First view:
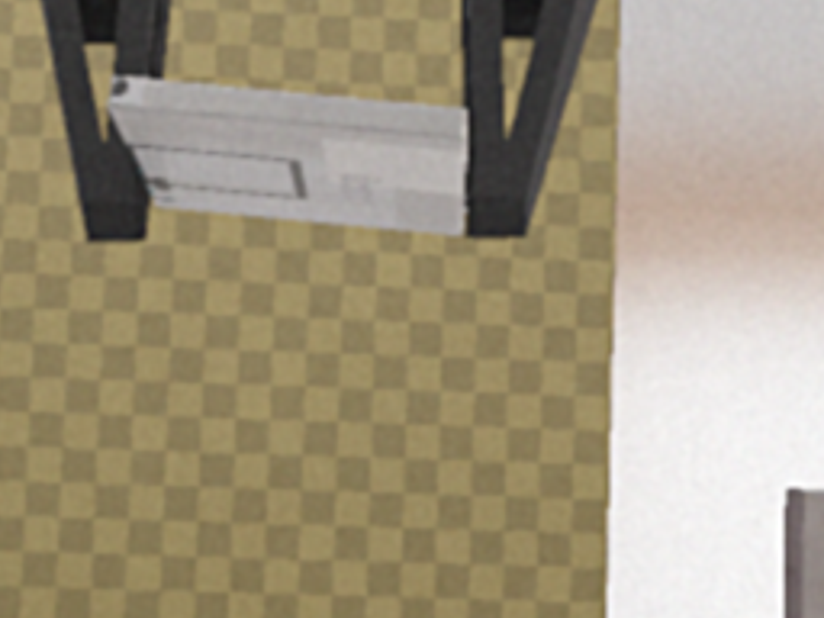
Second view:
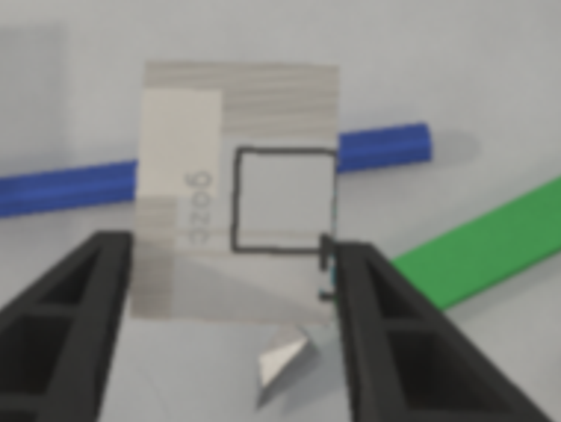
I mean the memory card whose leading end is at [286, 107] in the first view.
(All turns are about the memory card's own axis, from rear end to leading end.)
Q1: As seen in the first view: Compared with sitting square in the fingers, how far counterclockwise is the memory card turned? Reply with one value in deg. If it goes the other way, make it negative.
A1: -6
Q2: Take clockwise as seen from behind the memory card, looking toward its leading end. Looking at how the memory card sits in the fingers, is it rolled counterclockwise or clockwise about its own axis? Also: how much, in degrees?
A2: Counterclockwise, 6°
